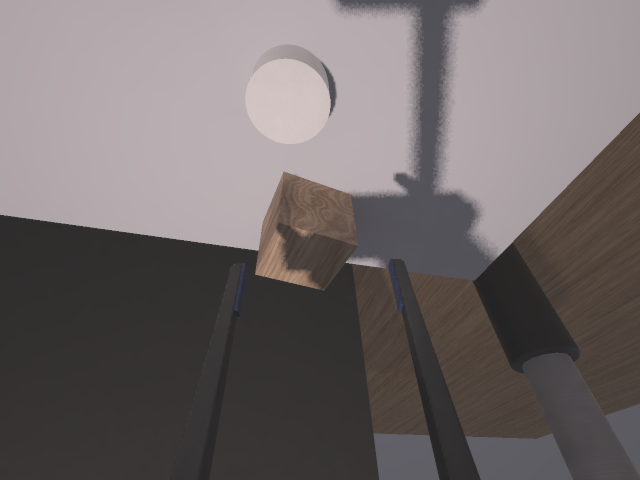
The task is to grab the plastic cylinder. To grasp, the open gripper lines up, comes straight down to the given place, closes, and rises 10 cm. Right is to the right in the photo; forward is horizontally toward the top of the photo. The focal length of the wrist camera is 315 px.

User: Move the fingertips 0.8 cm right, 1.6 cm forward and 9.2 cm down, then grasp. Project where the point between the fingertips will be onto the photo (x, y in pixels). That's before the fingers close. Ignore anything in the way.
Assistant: [328, 134]

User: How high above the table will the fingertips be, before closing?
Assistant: 1.4 cm

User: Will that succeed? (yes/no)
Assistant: no

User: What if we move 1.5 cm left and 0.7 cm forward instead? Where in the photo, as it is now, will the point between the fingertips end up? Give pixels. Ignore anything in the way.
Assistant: [284, 254]

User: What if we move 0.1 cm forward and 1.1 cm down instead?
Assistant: [317, 245]
